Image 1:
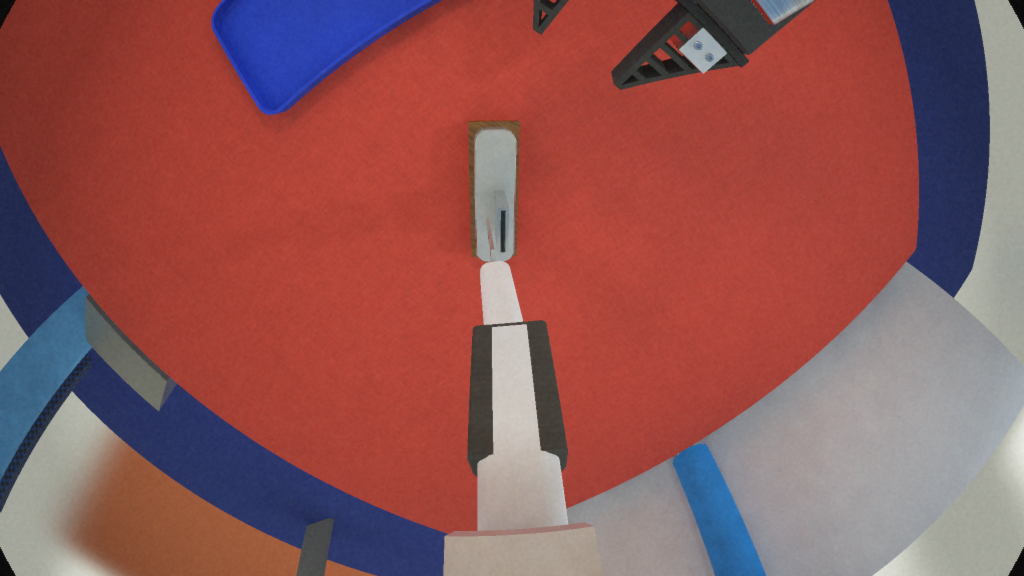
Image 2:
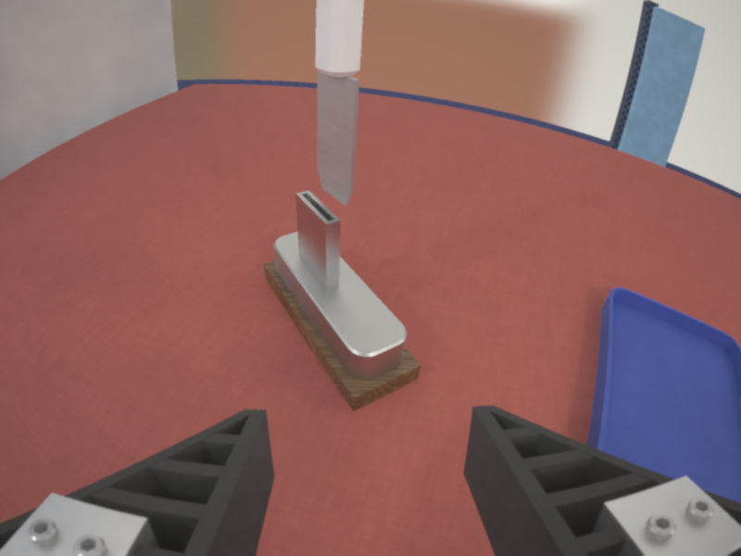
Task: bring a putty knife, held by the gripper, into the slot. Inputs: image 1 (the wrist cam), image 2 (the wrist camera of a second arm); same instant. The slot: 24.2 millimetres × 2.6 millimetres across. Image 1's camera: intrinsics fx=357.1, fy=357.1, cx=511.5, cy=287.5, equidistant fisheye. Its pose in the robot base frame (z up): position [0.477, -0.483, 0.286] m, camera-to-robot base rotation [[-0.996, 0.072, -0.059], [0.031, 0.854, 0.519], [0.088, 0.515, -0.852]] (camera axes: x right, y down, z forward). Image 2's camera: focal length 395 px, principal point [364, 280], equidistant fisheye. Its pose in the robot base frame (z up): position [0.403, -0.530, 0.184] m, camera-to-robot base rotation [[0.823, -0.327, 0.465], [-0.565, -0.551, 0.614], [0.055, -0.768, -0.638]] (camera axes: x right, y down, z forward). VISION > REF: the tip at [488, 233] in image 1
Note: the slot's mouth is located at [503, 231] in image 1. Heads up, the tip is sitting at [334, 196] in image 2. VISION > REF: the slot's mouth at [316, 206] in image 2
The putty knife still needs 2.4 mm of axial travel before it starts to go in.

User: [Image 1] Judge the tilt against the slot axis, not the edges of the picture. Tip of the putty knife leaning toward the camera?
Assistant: No

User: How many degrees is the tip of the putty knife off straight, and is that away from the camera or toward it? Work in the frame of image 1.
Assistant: 2°, away from the camera
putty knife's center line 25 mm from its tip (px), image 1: [491, 252]

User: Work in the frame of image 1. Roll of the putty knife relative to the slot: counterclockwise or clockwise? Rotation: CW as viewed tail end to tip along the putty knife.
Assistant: counterclockwise

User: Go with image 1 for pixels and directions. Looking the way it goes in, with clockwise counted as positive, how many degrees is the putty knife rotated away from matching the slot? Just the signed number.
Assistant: -5
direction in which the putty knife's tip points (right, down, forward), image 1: [-0.11, -0.48, 0.87]
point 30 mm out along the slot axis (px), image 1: [507, 256]
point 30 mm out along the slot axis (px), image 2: [316, 133]
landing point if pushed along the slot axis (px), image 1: [488, 231]

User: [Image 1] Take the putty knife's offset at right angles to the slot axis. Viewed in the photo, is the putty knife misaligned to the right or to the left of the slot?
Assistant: Left

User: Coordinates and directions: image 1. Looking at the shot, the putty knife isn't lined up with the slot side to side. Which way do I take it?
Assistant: Right
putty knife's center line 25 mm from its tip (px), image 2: [335, 138]
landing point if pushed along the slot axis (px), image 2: [334, 201]
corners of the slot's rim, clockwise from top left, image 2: [301, 194], [306, 192], [334, 219], [328, 221]

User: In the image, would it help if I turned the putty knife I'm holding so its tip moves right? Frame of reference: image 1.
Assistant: Yes

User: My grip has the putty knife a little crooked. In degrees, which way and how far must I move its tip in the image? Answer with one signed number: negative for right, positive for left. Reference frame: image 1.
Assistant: -2°
